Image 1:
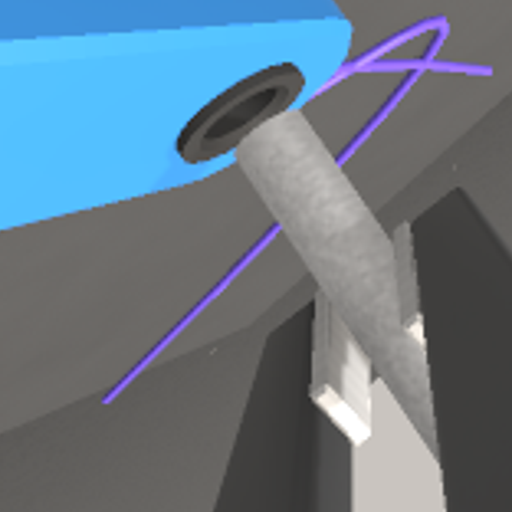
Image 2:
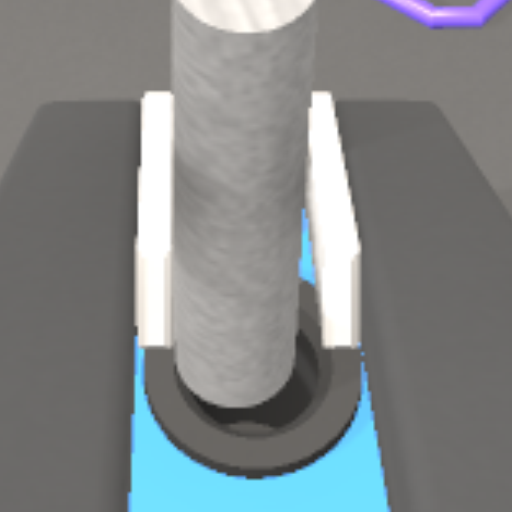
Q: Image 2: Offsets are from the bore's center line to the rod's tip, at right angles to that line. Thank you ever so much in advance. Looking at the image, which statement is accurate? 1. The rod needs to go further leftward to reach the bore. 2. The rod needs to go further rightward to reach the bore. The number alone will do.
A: 2

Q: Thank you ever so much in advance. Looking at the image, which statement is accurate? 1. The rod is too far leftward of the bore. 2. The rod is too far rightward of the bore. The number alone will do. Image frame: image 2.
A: 1

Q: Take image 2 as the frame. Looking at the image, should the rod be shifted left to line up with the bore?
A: No

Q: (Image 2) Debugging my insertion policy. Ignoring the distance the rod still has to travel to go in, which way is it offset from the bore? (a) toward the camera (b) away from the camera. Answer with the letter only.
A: a
